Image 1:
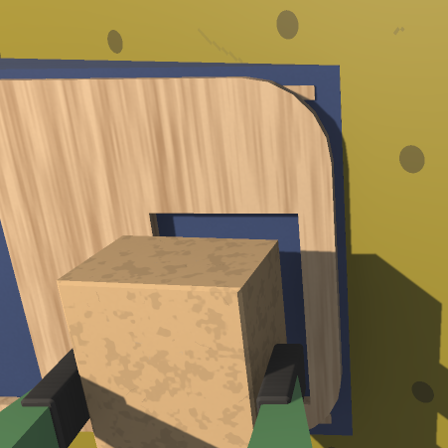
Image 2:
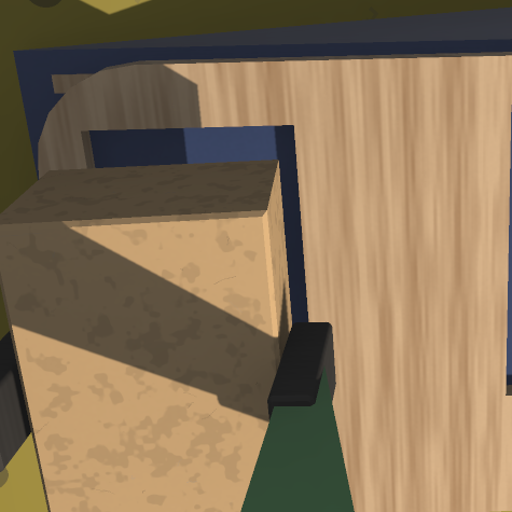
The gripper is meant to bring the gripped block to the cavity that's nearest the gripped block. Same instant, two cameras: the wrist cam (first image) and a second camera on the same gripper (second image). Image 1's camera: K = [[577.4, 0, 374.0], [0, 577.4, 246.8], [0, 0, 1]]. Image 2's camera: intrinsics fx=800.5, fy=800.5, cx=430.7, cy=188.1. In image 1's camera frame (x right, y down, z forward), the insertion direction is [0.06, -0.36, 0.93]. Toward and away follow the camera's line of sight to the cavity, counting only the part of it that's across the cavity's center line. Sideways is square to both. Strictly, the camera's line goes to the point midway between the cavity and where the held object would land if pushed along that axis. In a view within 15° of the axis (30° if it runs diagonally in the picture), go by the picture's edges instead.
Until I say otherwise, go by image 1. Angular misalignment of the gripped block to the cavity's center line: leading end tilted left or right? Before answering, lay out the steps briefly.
Leading end at (215, 342)
20 mm back along its center line: (174, 398)
If it were straight, that would be at (181, 397)
The difference has a component of 5.0 px left
At about 5.41 px/mm, that's 5.0 / 5.41 = 0.9 mm
Its rear end leans asin(0.9 / 20) = 3° that way, so its leading end points right
Answer: right

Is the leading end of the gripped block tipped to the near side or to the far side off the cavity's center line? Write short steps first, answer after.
Leading end at (215, 342)
20 mm back along its center line: (174, 398)
If it were straight, that would be at (181, 397)
The difference has a component of 4.0 px to the far side
At about 4.31 px/mm, that's 4.0 / 4.31 = 0.9 mm
Its rear end leans asin(0.9 / 20) = 3° that way, so its leading end points to the near side
Answer: near side

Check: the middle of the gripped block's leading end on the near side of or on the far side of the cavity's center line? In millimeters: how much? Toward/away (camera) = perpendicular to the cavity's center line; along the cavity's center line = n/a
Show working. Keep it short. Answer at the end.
Image 1: leading end at (215, 342), cavity at (234, 314)
Image 2: leading end at (185, 314), cavity at (205, 270)
Let g be the gap along the axis, d the offset away from image 1's camera, and s the offset to the right in image 1
s ≈ -0.4 mm
In image 1 it looks 7.3 mm out along the axis: 0.54 g + 0.84 d = 7.3
In image 2 it looks 7.4 mm out along the axis: 0.47 g - 0.88 d - 0.06 s = 7.4
Solving: g = 14.5 mm, d = -0.6 mm
Answer: 0.6 mm to the near side

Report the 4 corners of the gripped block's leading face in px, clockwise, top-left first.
(127, 237), (276, 241), (293, 437), (163, 427)

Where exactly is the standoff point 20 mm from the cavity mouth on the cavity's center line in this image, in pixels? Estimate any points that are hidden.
(207, 358)

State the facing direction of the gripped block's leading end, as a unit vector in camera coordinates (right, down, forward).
[0.12, -0.37, 0.92]

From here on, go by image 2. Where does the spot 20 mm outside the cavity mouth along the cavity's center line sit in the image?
(176, 327)

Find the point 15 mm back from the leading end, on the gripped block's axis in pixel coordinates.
(167, 364)

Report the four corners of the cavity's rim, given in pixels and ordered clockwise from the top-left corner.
(80, 130), (293, 124), (314, 392), (126, 400)

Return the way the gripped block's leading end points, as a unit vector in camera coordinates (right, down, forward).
[-0.11, -0.32, 0.94]

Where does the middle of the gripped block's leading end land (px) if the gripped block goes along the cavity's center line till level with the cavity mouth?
(205, 274)

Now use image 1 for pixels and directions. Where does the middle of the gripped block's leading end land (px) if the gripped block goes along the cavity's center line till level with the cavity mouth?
(234, 311)

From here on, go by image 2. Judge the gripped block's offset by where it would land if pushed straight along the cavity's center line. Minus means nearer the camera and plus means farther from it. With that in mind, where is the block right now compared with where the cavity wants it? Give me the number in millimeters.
+0.6 mm

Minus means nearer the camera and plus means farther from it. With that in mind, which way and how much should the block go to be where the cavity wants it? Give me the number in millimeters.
-0.6 mm

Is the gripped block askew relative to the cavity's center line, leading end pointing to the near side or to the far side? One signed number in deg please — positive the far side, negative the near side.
2
